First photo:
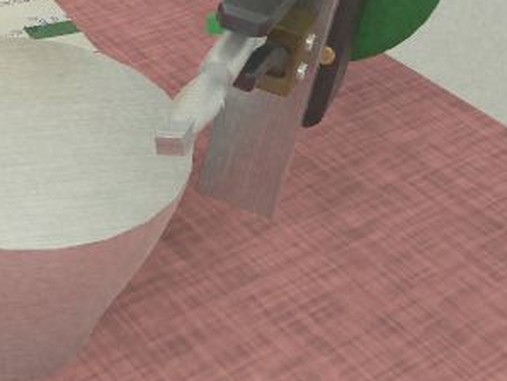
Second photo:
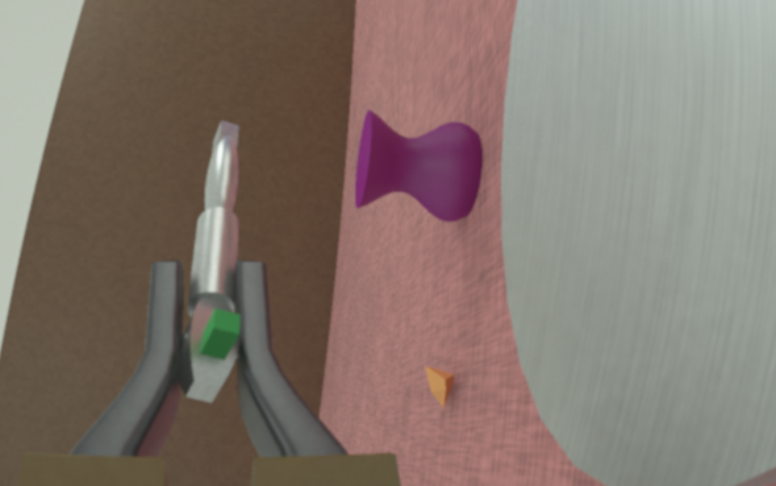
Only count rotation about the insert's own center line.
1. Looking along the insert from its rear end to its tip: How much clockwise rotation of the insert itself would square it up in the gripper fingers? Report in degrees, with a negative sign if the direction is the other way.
-18
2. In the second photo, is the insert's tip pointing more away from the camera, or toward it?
away
